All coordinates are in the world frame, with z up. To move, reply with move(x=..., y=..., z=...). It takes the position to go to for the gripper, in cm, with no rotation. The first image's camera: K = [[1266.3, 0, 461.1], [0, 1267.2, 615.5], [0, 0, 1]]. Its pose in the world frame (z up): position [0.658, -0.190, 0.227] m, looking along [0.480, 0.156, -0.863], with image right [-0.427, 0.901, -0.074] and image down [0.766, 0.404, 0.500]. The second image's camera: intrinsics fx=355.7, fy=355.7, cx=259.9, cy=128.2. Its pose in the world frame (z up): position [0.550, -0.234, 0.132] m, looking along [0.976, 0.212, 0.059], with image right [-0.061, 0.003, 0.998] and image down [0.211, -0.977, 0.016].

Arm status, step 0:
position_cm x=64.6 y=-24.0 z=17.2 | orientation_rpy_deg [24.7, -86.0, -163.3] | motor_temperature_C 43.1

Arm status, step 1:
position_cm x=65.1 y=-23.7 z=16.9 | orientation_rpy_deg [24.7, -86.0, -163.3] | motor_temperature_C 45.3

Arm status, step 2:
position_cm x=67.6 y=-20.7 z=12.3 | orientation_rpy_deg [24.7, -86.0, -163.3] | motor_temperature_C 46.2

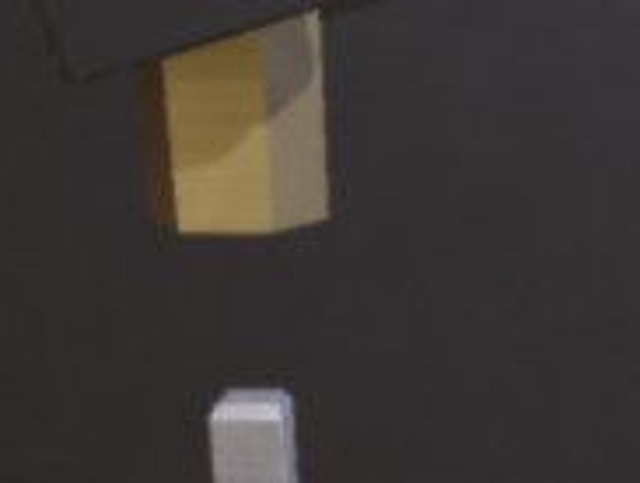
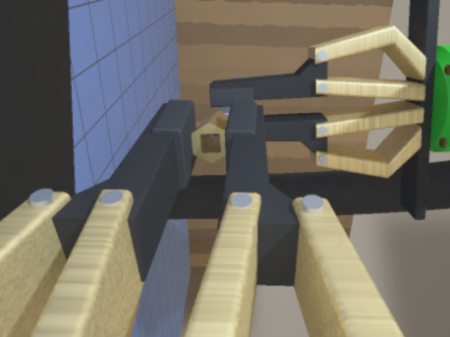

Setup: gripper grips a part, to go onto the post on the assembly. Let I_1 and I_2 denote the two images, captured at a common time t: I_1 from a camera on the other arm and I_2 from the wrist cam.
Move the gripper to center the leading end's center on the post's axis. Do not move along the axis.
move(x=67.6, y=-20.7, z=12.3)
